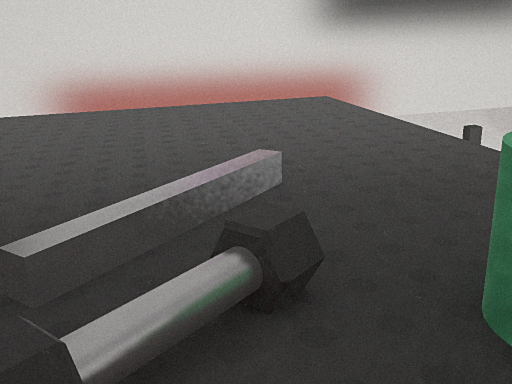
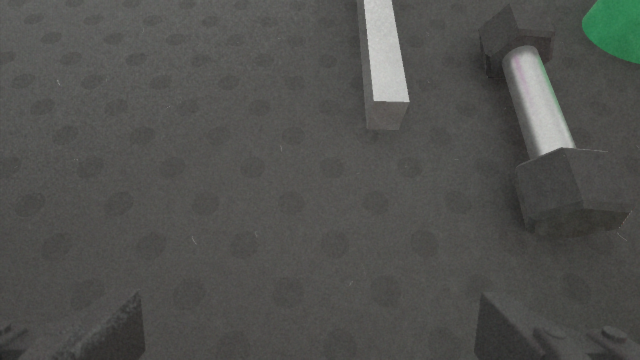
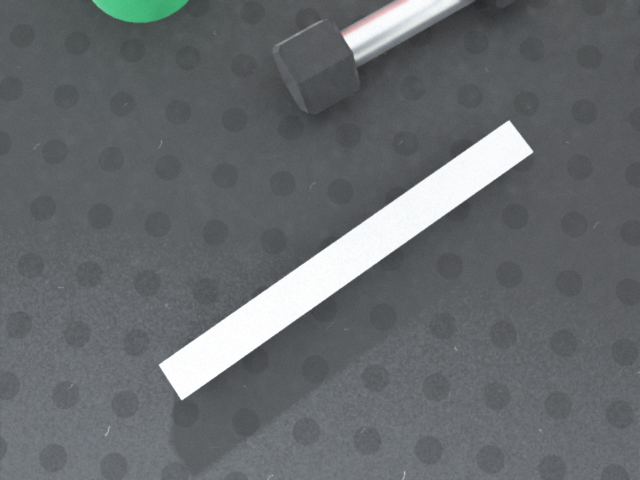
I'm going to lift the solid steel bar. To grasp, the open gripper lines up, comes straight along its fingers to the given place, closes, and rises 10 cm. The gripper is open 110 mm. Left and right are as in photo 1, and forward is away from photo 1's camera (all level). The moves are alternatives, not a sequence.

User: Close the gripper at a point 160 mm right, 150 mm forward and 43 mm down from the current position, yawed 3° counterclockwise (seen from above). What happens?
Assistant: It swings in the fingers, since they grip too far from its center of mass.

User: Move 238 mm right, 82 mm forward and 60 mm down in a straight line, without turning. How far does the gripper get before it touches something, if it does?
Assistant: About 111 mm
